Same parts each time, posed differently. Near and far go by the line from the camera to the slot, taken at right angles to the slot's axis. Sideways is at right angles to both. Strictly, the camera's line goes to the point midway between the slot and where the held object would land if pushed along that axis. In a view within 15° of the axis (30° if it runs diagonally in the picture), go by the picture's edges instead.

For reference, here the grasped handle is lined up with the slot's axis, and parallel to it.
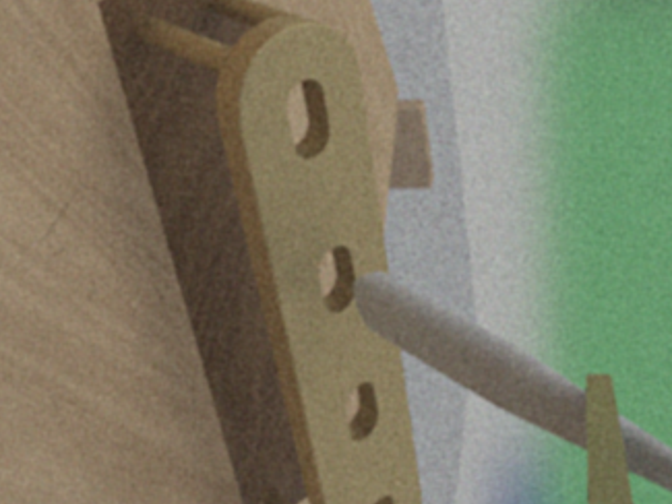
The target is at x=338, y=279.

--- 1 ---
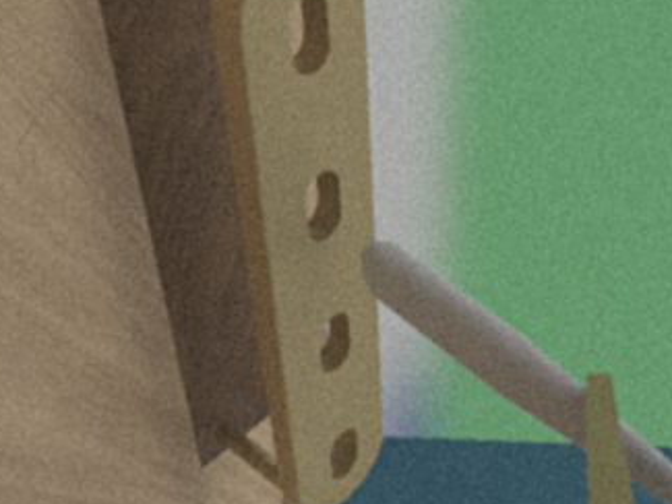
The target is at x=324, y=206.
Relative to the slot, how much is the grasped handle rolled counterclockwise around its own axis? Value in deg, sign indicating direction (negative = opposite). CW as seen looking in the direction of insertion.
0.2
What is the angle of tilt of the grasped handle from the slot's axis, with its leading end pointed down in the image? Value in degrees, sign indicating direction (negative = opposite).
-4.7
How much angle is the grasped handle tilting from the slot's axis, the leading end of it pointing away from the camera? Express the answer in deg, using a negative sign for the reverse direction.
4.0
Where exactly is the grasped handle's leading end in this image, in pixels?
x=369, y=259

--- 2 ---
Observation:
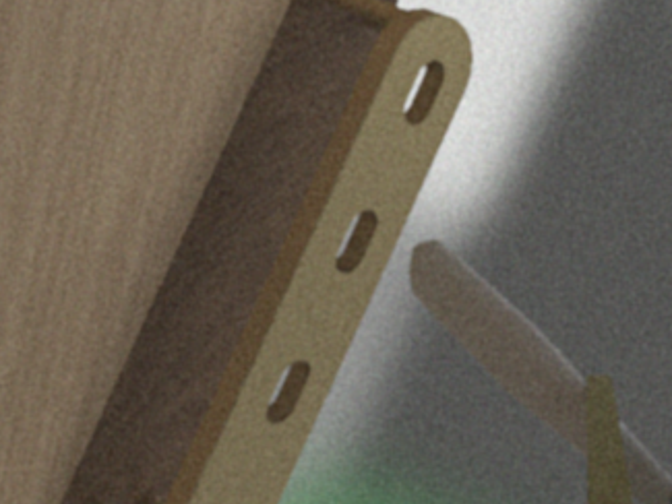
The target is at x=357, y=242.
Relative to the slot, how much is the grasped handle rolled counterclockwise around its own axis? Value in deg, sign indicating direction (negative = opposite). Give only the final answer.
24.8
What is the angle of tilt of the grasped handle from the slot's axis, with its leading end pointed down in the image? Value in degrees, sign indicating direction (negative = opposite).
-9.8
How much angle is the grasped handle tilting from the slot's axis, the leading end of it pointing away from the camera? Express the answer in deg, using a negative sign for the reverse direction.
9.7
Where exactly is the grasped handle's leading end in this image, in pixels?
x=418, y=259

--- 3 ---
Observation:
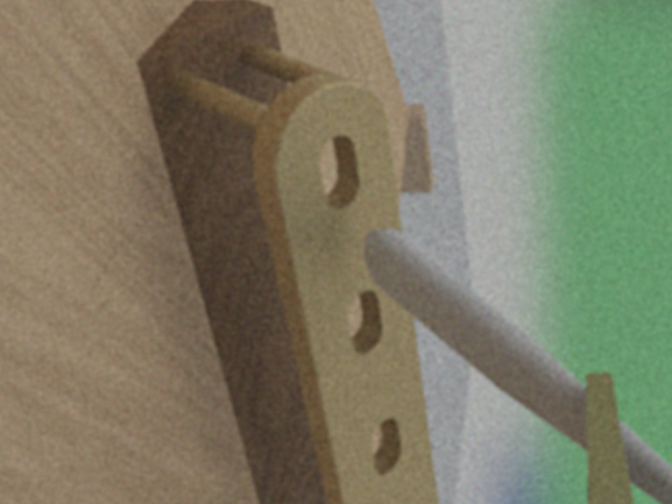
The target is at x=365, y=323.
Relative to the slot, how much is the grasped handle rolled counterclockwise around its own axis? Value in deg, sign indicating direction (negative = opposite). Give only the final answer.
0.0
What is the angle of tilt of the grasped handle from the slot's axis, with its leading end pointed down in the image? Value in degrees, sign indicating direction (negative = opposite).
-9.1
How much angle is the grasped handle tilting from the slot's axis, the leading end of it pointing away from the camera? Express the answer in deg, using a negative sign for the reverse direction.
-5.5
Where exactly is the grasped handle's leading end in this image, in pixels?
x=371, y=246

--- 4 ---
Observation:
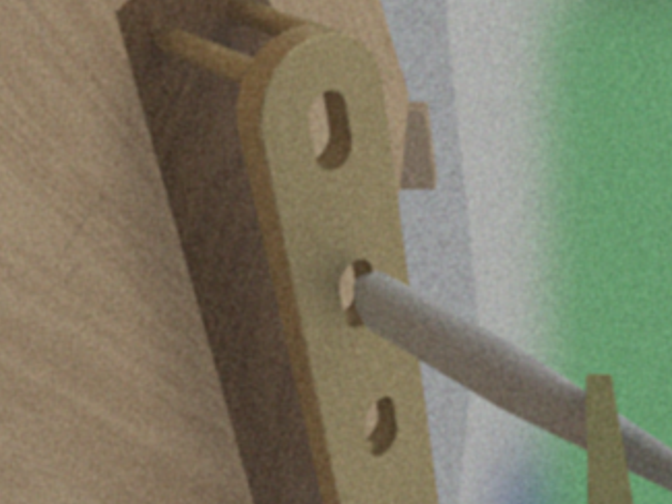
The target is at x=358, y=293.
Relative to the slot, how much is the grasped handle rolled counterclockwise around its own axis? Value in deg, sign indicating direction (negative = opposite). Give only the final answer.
0.0
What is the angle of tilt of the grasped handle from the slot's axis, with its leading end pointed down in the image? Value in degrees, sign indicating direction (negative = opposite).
0.0
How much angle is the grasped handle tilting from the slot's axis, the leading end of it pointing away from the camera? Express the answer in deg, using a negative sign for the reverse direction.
-0.1
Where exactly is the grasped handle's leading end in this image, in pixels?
x=361, y=293

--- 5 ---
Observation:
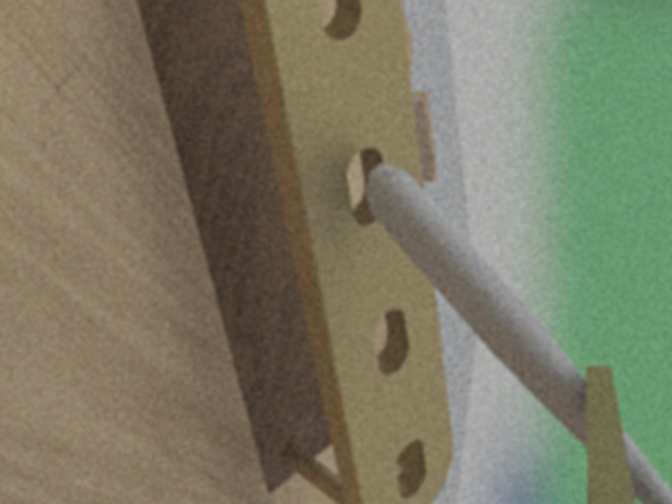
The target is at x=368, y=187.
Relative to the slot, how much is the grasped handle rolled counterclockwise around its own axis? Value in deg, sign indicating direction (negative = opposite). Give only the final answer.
7.9
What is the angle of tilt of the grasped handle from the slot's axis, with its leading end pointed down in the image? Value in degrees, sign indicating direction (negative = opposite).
-22.3
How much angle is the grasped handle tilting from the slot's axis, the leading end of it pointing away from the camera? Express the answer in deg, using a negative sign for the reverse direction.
-22.3
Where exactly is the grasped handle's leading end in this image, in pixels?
x=374, y=177

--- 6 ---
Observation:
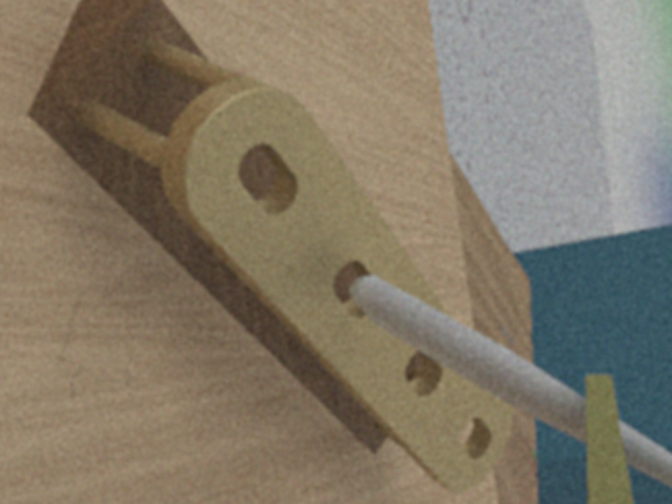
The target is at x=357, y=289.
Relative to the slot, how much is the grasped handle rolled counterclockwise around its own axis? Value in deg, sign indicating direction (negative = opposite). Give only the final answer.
0.5
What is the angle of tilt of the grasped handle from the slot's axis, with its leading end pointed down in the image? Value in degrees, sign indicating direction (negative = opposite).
0.0
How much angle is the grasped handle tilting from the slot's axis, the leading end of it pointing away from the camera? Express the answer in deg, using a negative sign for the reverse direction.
0.0
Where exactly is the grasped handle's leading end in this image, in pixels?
x=361, y=293
